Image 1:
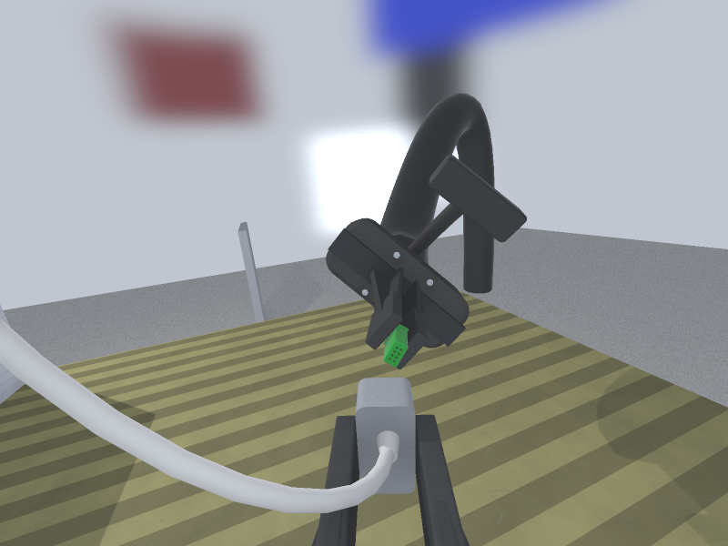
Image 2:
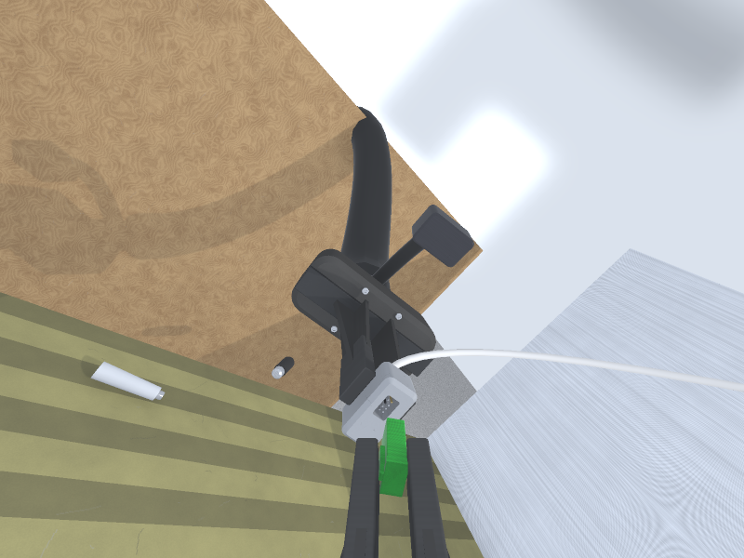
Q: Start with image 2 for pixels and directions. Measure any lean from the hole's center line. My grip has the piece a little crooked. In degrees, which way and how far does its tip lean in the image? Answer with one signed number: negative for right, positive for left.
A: -7°
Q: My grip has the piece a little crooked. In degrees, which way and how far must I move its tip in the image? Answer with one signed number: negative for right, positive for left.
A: 7°
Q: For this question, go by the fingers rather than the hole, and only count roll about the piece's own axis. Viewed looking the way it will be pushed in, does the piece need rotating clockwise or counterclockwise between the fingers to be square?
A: counterclockwise
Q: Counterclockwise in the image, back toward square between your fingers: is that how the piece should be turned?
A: Yes
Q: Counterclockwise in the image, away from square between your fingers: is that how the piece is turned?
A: No
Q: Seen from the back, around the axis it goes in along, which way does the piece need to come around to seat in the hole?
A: Clockwise
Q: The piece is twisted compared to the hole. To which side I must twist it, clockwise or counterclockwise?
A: Clockwise
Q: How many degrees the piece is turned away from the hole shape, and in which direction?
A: 30° counterclockwise
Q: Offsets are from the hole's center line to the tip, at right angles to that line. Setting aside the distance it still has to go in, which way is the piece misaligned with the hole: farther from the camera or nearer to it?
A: Nearer
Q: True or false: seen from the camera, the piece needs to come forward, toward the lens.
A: False
